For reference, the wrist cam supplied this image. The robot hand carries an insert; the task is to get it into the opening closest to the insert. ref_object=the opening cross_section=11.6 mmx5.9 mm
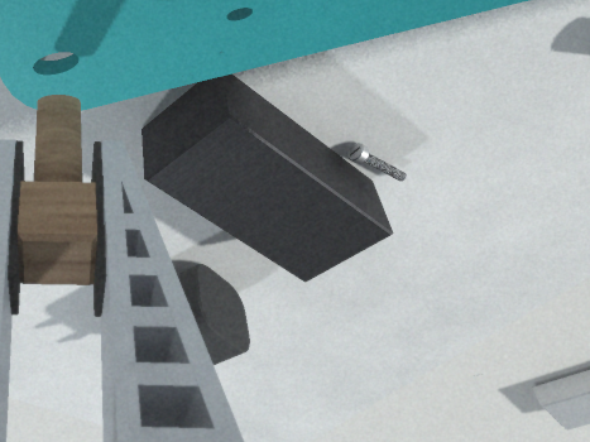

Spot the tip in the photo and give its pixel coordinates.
(58,102)

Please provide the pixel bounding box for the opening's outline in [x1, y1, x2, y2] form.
[33, 52, 79, 75]

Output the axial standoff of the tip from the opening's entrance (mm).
10

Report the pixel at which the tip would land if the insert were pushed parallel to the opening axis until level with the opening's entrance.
(60,77)

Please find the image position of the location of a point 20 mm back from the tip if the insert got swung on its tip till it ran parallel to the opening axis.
(54,160)

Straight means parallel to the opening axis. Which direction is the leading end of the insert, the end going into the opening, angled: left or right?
left

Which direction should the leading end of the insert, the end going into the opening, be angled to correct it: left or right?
right

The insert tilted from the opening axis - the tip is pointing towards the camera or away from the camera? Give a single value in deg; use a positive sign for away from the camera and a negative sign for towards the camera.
1

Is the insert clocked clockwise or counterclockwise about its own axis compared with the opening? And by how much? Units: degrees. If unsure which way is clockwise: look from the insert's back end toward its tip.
20° clockwise

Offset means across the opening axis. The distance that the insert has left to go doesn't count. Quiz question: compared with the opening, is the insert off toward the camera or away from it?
Away from it
